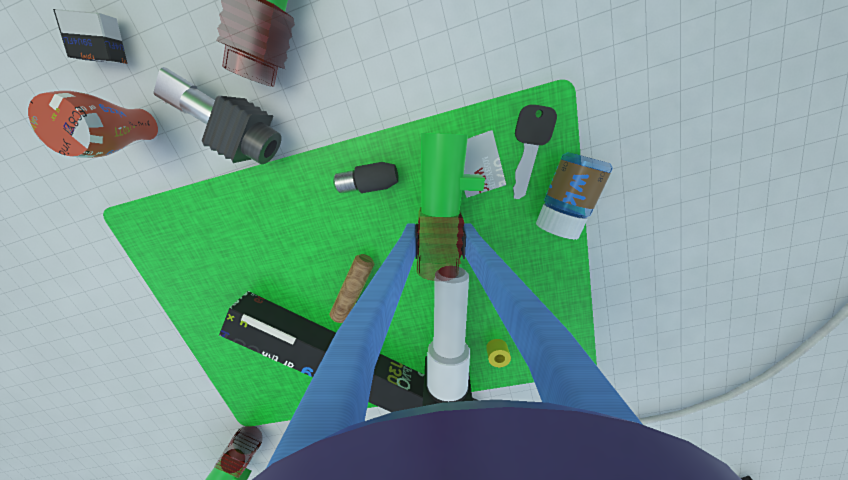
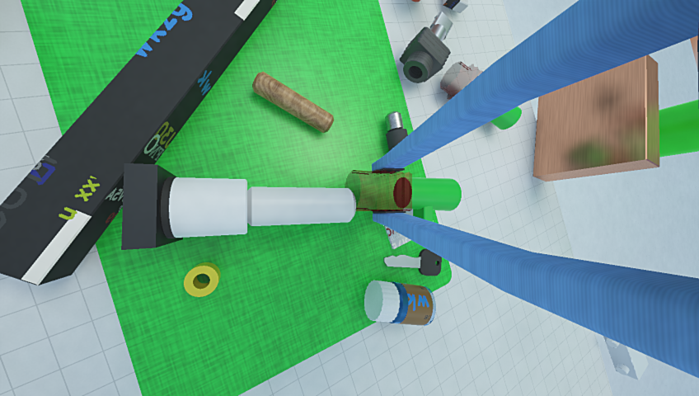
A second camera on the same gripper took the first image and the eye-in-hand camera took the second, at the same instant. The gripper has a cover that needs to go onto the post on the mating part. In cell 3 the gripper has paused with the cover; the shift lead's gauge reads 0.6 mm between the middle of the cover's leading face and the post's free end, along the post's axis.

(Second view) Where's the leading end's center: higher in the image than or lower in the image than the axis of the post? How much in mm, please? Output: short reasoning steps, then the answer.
Leading end at (352, 190), post at (350, 205)
Gap along the axis ≈ 0.6 mm
Pushed straight on, it lands at (351, 190)
Its miss has a component of 14.5 px up in the image
Scale that way ≈ 1.76 px/mm
Offset = 14.5 / 1.76 = 8.2 mm
=> higher, 8.2 mm

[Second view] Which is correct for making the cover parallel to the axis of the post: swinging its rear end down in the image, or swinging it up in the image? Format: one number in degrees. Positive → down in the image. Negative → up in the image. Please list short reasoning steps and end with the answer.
Leading end at (352, 190)
50 mm back along its center line: (422, 193)
If it were straight, that would be at (423, 191)
The difference has a component of 2.3 px down in the image
At about 1.55 px/mm, that's 2.3 / 1.55 = 1.5 mm
Its rear end leans asin(1.5 / 50) = 2° that way, so its leading end points up in the image
=> -2

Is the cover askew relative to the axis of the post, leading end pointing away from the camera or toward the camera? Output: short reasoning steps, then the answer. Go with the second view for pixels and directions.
Leading end at (352, 190)
50 mm back along its center line: (422, 193)
If it were straight, that would be at (423, 191)
The difference has a component of 1.4 px away from the camera
At about 1.01 px/mm, that's 1.4 / 1.01 = 1.4 mm
Its rear end leans asin(1.4 / 50) = 2° that way, so its leading end points toward the camera
=> toward
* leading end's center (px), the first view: (437, 271)
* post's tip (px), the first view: (452, 271)
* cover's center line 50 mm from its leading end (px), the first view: (442, 181)
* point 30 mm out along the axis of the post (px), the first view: (454, 220)
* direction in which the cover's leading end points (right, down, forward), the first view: [-0.03, 0.94, 0.34]
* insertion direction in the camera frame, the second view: [-0.92, 0.00, -0.38]
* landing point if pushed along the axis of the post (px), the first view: (437, 272)

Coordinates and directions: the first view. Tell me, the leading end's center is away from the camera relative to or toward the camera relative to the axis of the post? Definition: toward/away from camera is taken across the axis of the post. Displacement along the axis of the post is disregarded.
toward

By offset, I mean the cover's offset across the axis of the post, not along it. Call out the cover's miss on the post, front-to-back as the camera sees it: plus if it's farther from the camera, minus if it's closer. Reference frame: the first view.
-2.1 mm
